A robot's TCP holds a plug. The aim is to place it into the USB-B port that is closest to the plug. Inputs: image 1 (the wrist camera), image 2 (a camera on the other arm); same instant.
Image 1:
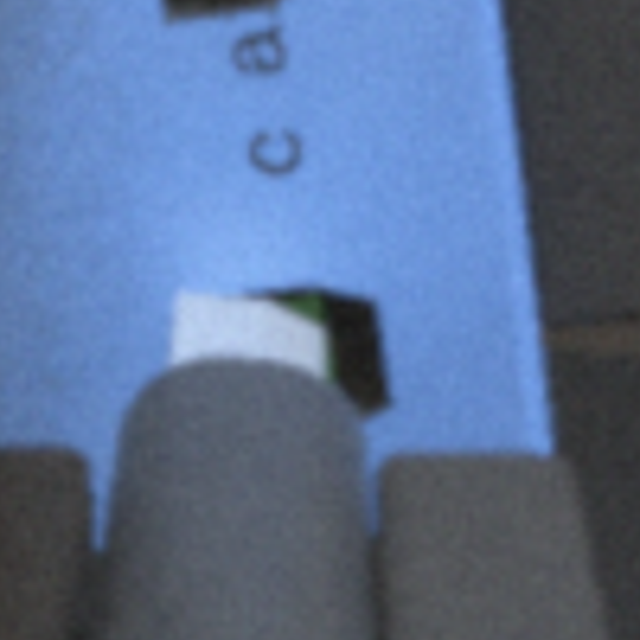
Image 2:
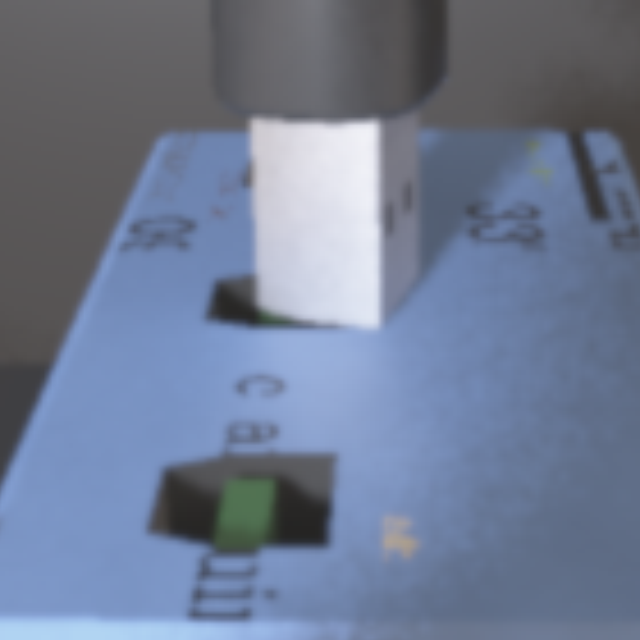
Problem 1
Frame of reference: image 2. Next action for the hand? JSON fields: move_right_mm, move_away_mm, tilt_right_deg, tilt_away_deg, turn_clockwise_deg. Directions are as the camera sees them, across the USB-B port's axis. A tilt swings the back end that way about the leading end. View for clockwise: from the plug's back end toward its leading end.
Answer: {"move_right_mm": -3.2, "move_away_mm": 0.4, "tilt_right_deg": 0, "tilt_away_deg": 0, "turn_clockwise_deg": -15}
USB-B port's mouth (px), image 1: (307, 364)
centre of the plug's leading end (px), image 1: (243, 370)
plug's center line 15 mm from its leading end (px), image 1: (236, 513)
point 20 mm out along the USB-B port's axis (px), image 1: (309, 562)
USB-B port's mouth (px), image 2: (279, 299)
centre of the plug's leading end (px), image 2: (336, 297)
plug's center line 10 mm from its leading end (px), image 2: (333, 127)
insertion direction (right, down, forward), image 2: [0.00, 0.87, 0.49]
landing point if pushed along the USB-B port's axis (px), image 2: (336, 300)
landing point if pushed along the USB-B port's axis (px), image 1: (243, 368)
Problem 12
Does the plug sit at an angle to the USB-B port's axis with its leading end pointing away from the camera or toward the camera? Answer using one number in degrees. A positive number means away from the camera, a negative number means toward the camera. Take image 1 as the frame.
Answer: 0
